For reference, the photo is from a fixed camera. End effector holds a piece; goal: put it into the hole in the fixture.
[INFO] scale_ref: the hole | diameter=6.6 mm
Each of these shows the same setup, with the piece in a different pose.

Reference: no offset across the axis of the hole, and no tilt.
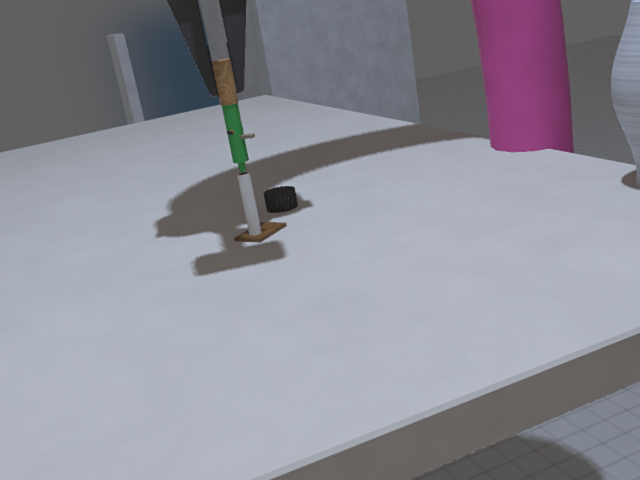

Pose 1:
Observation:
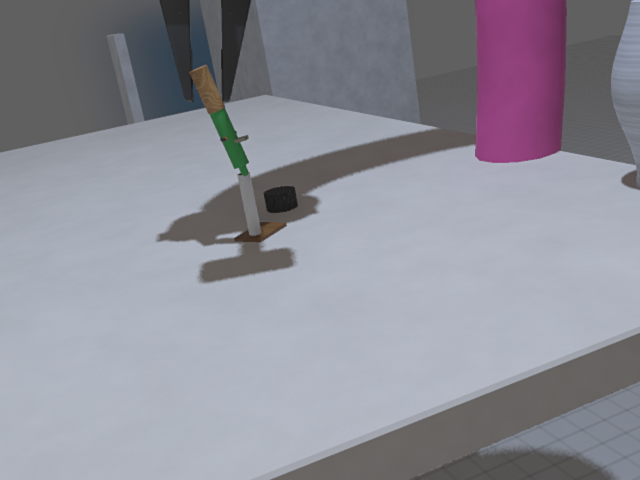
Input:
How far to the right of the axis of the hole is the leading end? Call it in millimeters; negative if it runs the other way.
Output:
2
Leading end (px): (246, 175)
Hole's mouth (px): (243, 173)

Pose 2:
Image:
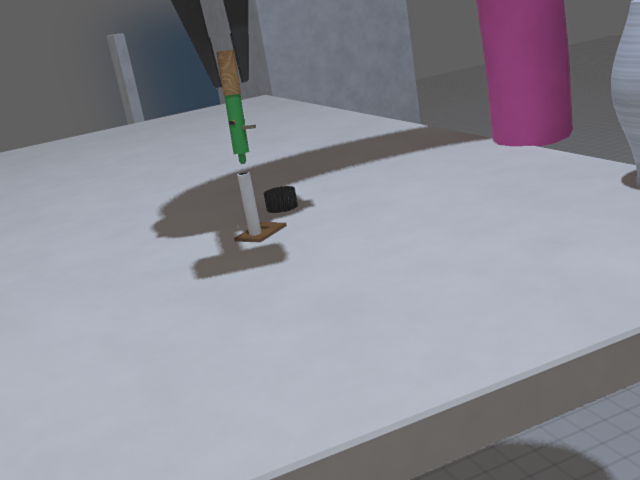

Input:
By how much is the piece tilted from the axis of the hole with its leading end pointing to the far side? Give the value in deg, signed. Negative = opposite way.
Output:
-6

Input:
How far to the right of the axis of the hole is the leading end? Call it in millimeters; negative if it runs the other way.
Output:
1
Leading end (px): (243, 163)
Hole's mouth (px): (243, 173)

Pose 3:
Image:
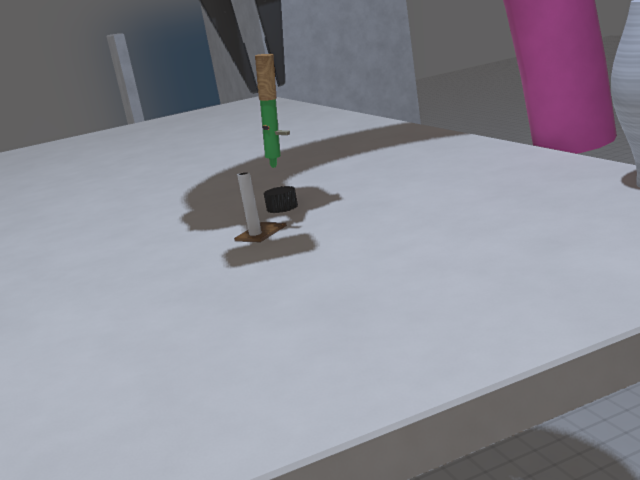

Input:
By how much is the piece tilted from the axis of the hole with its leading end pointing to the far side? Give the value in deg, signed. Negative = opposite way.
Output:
2

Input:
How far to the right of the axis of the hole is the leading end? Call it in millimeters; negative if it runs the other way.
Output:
23
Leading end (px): (273, 167)
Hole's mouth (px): (243, 173)

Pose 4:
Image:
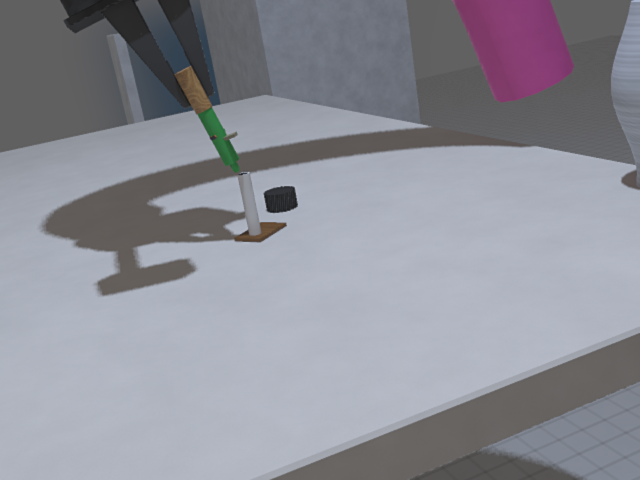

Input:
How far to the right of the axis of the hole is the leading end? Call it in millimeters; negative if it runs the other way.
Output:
-4
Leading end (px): (237, 171)
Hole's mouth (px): (243, 173)

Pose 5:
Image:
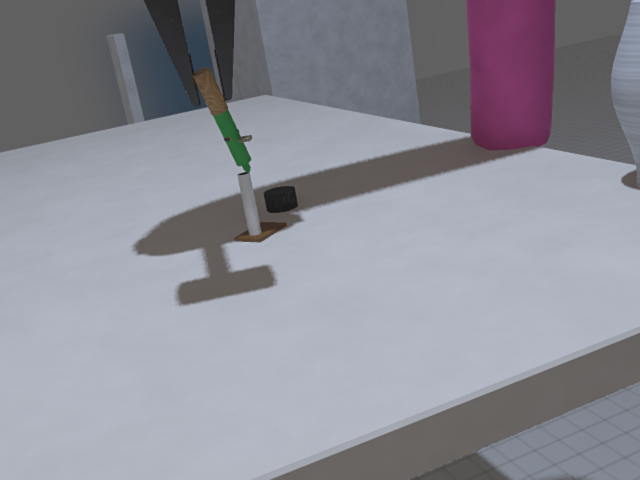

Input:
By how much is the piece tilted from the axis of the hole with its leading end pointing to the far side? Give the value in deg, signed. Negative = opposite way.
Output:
10

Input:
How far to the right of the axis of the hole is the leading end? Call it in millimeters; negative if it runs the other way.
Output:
4
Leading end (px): (248, 171)
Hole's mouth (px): (243, 173)

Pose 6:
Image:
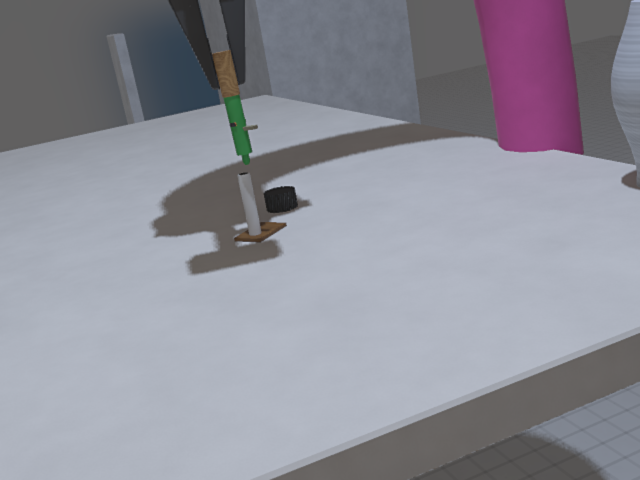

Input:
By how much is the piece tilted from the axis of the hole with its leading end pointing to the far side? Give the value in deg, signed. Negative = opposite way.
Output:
-2

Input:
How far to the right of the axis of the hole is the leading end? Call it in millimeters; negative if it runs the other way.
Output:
4
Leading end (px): (247, 164)
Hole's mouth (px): (243, 173)

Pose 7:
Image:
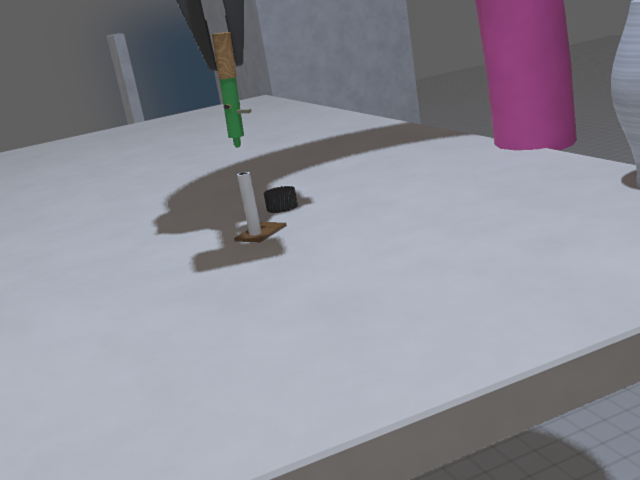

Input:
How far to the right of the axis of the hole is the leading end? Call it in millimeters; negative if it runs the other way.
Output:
0
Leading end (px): (237, 147)
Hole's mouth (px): (243, 173)
